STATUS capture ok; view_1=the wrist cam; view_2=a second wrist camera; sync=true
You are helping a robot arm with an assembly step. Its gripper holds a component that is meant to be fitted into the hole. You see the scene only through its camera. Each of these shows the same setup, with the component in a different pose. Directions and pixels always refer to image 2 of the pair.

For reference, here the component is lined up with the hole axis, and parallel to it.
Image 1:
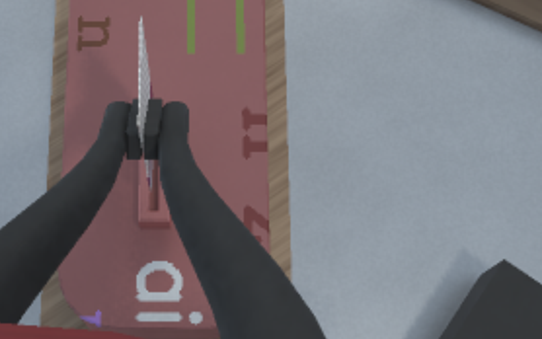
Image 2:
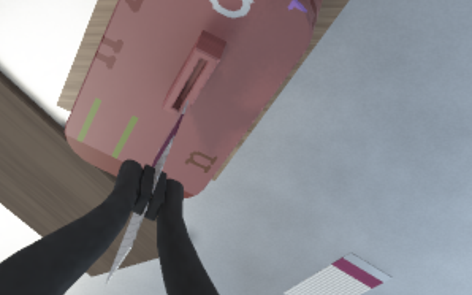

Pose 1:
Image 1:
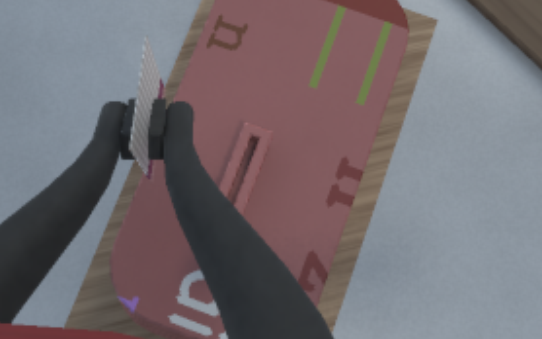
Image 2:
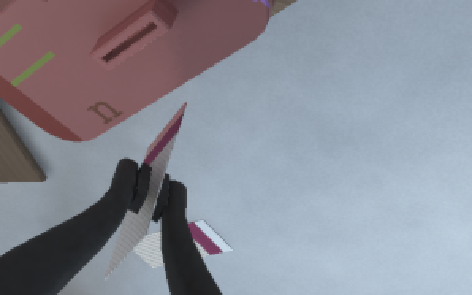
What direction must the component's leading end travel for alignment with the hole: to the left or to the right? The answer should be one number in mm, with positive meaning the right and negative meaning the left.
-15

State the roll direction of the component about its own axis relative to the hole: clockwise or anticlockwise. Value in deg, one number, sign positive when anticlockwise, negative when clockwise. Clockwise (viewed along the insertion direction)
14

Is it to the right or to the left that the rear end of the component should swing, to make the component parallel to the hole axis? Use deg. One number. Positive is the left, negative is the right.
2

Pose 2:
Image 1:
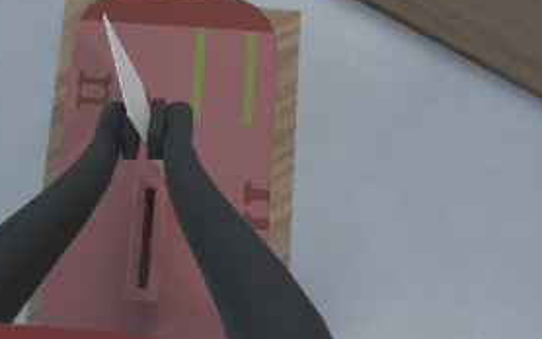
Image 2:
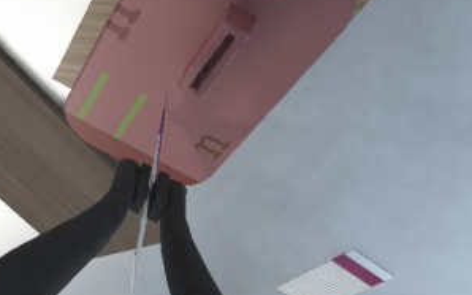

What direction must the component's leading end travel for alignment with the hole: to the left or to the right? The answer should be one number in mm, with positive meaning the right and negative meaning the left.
5

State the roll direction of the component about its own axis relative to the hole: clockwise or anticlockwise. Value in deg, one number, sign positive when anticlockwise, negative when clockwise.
19

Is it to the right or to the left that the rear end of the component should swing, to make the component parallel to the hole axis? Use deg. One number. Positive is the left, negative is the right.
9

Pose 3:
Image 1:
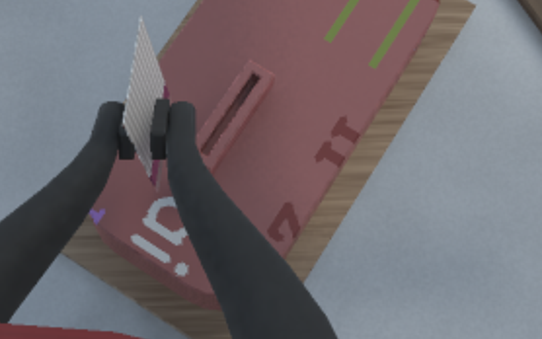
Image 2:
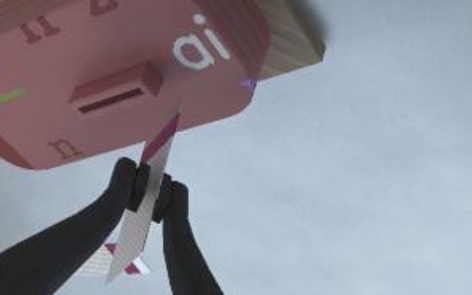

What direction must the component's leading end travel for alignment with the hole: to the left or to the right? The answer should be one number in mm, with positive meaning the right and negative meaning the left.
-12

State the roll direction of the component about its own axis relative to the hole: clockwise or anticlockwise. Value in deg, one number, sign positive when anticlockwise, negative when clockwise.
26

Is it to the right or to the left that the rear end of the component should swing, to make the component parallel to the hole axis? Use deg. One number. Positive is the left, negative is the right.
5

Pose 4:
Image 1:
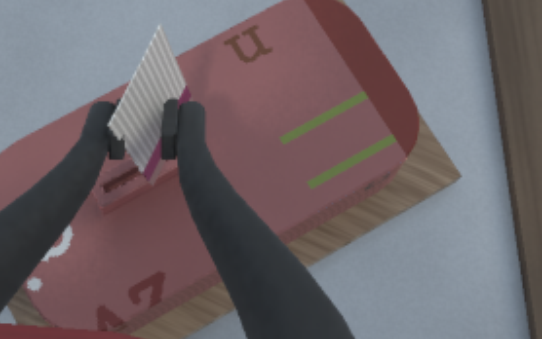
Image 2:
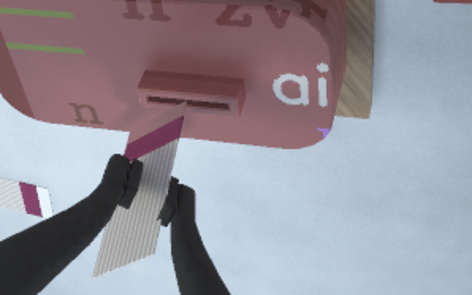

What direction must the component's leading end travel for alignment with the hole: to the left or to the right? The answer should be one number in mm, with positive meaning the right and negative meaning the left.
5

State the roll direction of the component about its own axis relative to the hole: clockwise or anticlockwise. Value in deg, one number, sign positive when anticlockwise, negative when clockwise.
35

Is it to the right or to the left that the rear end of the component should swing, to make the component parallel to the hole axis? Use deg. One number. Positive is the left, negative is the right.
7
